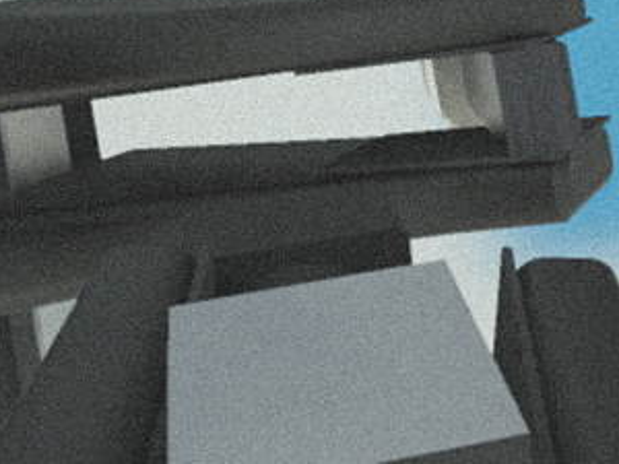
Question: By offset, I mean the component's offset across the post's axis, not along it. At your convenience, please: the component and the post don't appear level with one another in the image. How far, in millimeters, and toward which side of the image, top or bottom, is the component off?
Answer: Toward the bottom, 14 mm
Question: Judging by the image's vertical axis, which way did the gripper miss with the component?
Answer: Down
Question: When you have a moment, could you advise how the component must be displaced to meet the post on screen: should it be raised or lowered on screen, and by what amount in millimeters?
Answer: Raised, 14 mm
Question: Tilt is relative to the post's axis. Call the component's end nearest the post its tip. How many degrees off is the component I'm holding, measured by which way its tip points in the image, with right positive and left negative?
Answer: -9°
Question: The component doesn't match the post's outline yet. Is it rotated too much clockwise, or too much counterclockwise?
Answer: It's rotated too much clockwise.
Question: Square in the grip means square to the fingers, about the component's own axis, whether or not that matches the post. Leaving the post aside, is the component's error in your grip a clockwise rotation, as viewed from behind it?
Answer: No
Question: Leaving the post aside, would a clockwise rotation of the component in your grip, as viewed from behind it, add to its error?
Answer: No
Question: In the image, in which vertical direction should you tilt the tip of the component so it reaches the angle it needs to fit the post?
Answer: Down
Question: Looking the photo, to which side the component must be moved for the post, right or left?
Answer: Right
